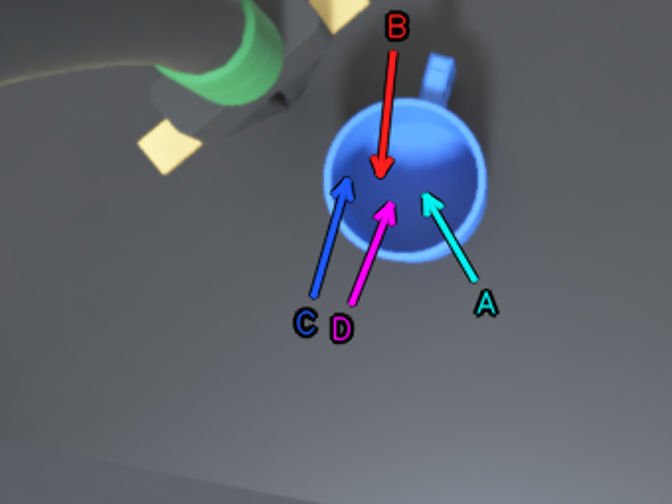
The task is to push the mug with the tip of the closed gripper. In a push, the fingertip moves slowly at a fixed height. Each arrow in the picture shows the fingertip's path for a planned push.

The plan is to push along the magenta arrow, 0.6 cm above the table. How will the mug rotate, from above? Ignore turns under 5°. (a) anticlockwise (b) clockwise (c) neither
b
